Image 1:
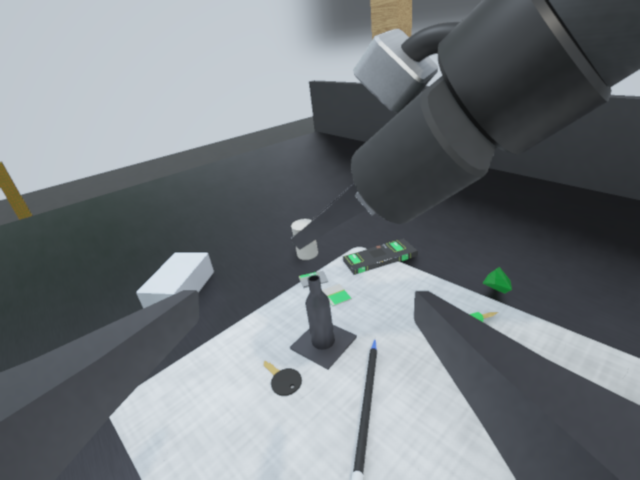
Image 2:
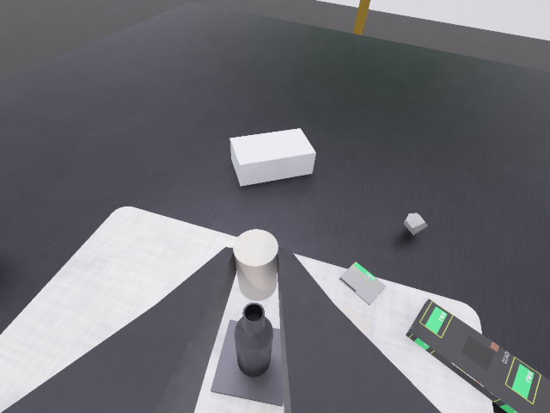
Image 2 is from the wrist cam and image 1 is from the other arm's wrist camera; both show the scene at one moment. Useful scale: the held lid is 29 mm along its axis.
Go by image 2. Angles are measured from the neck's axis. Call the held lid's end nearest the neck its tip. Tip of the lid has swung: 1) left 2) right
2

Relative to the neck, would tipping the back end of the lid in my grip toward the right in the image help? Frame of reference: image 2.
Yes

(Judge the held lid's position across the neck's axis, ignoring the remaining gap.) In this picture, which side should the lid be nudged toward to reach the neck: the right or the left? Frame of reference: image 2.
It should be nudged toward the left.

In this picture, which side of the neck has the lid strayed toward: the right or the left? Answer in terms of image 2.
It has strayed toward the right.

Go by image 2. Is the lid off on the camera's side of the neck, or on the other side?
the other side

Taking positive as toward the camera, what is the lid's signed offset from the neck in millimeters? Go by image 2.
-3.5 mm
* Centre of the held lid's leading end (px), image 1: (307, 253)
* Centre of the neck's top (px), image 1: (313, 278)
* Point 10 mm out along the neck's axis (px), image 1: (312, 268)
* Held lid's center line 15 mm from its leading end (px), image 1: (305, 239)
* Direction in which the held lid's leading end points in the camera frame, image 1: [0.12, 0.84, 0.53]
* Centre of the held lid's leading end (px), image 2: (257, 283)
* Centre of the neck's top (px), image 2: (253, 312)
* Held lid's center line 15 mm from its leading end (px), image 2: (256, 266)
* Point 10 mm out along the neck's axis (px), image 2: (253, 303)
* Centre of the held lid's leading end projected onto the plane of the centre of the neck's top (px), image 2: (257, 305)
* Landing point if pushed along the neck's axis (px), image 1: (311, 276)

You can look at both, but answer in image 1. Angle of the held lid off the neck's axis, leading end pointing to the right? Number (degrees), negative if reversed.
1

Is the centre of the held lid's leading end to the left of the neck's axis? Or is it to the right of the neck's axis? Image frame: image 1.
Left

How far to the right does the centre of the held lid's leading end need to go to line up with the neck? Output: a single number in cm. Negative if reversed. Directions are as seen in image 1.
0.19
